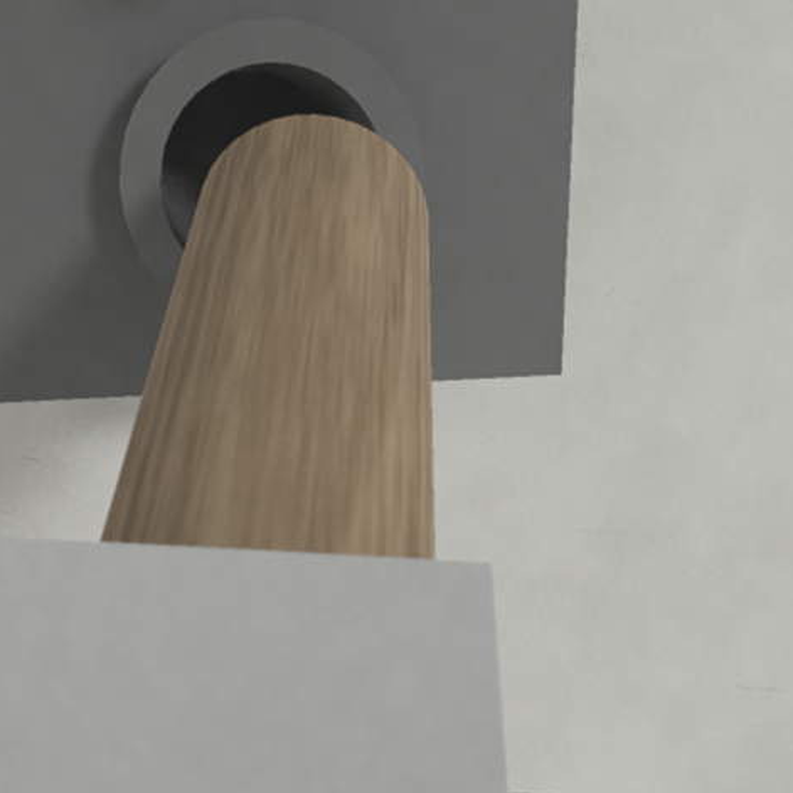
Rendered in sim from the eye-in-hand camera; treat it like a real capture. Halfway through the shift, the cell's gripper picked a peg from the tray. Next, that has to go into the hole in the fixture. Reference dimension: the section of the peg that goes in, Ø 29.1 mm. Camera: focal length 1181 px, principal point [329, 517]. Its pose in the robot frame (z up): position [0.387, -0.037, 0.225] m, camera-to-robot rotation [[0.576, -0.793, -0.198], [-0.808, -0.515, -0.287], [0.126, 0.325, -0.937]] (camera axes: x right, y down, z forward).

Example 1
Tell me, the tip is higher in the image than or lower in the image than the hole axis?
Lower
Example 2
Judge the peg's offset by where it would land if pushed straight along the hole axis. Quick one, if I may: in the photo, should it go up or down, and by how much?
Up, 4.4 mm
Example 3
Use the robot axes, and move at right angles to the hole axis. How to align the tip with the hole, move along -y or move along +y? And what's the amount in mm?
5.4 mm +y
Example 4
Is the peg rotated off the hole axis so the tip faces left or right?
Right
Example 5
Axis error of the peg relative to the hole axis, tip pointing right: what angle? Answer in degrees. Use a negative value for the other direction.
+10
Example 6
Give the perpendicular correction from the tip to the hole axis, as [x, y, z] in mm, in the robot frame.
[1.5, 5.4, 0.0]
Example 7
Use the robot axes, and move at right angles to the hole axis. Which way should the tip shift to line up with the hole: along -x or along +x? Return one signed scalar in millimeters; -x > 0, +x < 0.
-1.5
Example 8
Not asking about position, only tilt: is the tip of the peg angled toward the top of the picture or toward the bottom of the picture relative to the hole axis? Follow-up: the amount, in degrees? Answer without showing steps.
22° up
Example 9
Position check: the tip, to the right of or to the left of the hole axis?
Right
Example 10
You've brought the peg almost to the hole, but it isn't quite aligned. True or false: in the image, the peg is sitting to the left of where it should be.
False
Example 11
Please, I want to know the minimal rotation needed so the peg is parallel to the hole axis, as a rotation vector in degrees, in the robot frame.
[-5, 24, 0]
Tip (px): [313, 226]
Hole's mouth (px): [274, 183]
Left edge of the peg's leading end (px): [198, 218]
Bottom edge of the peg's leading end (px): [316, 325]
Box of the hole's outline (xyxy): [160, 63, 385, 297]
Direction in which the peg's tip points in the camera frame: [0.05, -0.66, 0.75]
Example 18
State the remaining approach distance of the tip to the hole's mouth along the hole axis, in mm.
Hard to tell when looking along the axis: probably 13 to 31 mm. A look from the side would settle it.
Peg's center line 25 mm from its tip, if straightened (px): [339, 249]
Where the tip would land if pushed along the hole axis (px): [300, 216]
